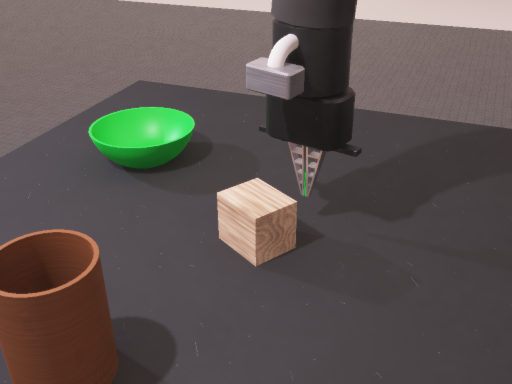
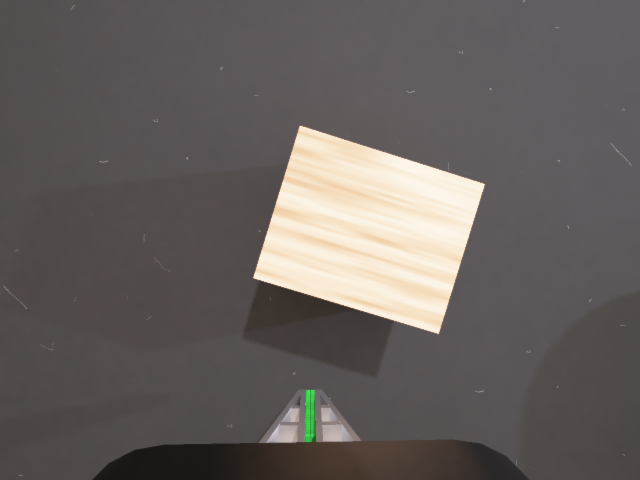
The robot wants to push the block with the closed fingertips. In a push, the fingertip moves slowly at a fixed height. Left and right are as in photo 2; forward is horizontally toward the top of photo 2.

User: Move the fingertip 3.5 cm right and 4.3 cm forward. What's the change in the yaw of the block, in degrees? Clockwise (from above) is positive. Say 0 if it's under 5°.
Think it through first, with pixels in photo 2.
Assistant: The push goes from (310, 395) to (400, 285).
In photo 2, it goes mostly up.
The center of mass is at (358, 231).
The push's line passes right of the center of mass.
Pushing up, right of the center of mass, turns it counterclockwise.
Answer: -19

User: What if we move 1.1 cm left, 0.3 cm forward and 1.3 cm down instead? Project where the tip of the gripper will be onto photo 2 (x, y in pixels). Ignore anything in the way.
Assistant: (285, 375)

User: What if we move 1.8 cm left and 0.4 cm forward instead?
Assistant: (263, 386)

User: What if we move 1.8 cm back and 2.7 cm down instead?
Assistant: (310, 406)

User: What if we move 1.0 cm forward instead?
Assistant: (310, 370)

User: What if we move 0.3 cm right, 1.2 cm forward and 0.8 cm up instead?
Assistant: (317, 373)

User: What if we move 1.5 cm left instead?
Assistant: (271, 396)
